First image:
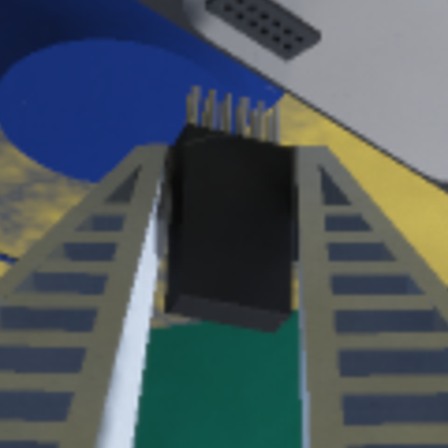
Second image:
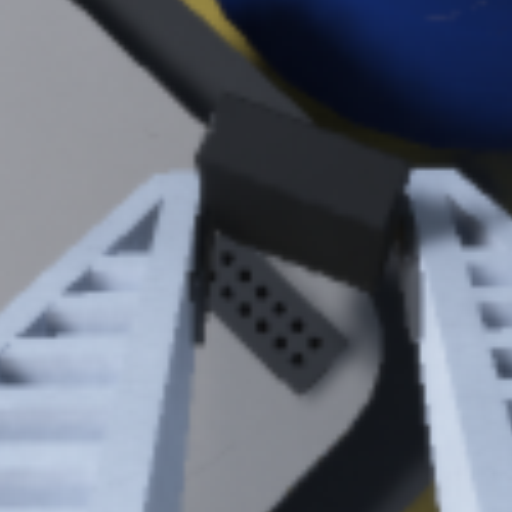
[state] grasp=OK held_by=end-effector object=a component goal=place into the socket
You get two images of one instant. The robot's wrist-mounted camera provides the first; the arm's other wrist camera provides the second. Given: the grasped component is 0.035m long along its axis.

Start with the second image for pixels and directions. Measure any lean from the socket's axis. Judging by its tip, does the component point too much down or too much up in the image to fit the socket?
down

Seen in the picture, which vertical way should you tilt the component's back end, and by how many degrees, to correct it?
Down, 2°

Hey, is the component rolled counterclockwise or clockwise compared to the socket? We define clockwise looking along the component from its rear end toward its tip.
counterclockwise

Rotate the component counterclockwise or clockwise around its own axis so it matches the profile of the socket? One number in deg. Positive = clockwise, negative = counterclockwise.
22

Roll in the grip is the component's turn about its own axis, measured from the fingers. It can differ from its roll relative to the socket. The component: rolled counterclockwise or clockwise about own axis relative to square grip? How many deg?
clockwise, 23 degrees

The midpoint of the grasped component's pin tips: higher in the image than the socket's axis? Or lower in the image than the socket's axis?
higher

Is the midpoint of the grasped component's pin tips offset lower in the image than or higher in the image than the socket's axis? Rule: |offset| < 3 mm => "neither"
higher

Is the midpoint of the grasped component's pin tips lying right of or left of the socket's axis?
right

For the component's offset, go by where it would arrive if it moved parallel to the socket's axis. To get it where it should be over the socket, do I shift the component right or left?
left
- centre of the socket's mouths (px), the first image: (263, 24)
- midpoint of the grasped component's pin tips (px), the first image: (233, 101)
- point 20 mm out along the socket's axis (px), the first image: (260, 130)
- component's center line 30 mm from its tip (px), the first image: (229, 280)
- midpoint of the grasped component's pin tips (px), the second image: (305, 251)
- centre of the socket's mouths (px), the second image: (262, 309)
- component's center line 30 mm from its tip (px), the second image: (303, 176)
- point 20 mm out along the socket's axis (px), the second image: (260, 279)
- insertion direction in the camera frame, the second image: [-0.05, 0.20, 0.98]
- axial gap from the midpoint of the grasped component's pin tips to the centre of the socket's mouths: 11.8 mm
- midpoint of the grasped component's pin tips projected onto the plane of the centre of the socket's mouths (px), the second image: (304, 271)
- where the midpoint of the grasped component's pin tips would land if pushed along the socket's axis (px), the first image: (235, 40)

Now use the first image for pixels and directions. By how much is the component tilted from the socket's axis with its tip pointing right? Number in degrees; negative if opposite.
-1

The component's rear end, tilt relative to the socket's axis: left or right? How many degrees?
right, 1 degree

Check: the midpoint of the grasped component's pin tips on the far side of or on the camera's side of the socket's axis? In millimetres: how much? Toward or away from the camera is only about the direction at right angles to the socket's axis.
far side, 4.1 mm

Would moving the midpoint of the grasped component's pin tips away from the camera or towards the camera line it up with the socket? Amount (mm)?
towards, 4.1 mm
